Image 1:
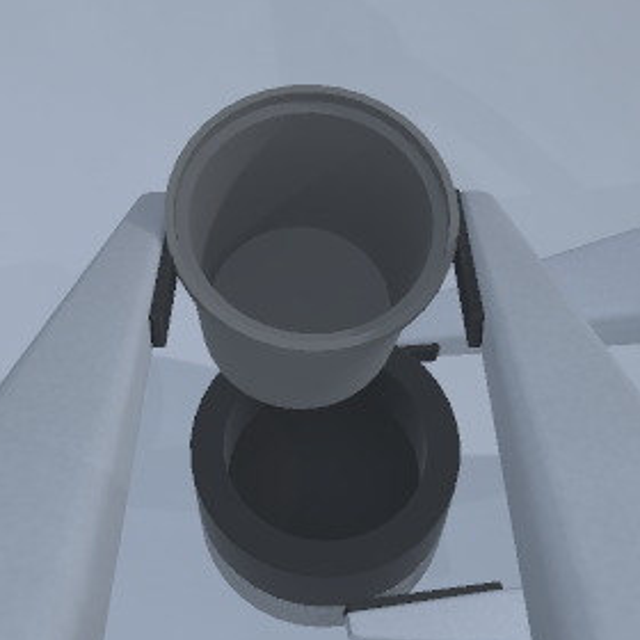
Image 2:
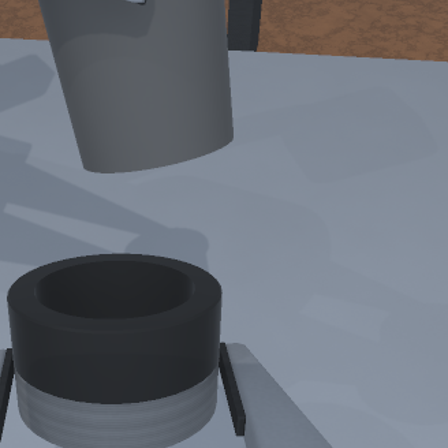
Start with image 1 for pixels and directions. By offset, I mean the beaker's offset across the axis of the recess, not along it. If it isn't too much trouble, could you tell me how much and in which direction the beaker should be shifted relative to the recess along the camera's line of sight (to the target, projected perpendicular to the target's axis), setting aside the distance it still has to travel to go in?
7.3 mm toward the camera

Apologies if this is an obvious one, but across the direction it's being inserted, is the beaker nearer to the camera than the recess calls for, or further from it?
further

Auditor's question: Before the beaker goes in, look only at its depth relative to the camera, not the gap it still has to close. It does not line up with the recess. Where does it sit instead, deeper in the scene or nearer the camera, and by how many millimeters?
Deeper in the scene, 7.3 mm

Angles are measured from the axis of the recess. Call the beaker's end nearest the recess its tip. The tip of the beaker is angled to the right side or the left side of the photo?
It is angled to the left side.

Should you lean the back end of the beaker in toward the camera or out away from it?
away

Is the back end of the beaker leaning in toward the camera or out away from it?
toward

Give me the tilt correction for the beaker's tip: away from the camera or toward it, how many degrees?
Toward the camera, 10°

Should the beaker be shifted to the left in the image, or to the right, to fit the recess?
It should be shifted to the right.
